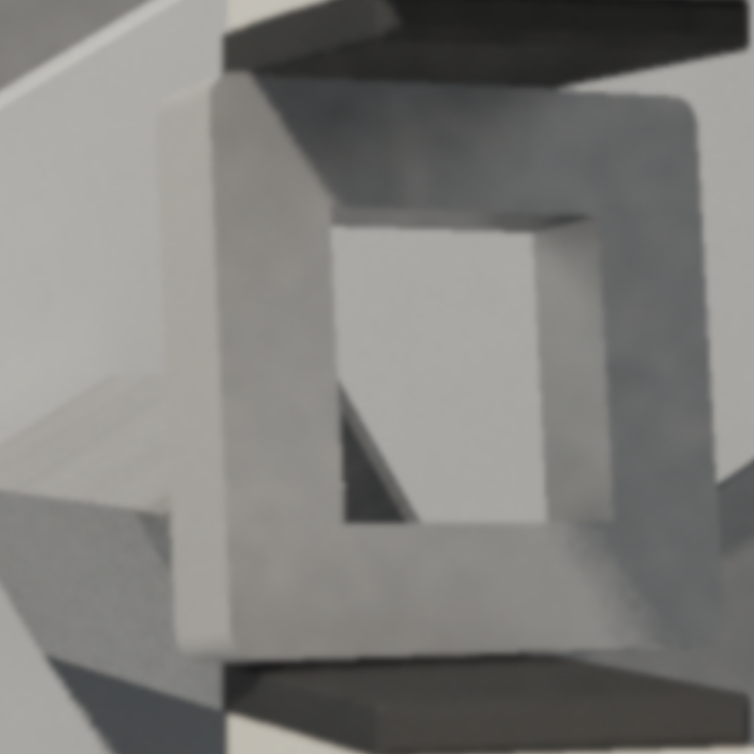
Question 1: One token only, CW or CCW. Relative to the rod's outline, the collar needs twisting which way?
CCW
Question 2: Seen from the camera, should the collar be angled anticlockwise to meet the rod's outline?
Yes
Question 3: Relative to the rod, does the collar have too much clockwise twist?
Yes.
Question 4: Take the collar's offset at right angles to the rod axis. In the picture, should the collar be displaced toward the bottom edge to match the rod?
Yes
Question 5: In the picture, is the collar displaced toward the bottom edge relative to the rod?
No
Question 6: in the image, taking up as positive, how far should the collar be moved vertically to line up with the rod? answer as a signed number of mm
-7.1 mm
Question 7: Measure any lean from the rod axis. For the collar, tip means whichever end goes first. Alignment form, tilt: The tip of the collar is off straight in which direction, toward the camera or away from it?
The tip is off straight by 9° toward the camera.
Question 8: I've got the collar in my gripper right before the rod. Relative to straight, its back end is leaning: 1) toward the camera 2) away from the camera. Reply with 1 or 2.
2
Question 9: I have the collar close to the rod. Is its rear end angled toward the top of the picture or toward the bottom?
Top
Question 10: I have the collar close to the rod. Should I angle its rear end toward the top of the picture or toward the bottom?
Bottom
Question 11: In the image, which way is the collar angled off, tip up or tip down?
Tip down
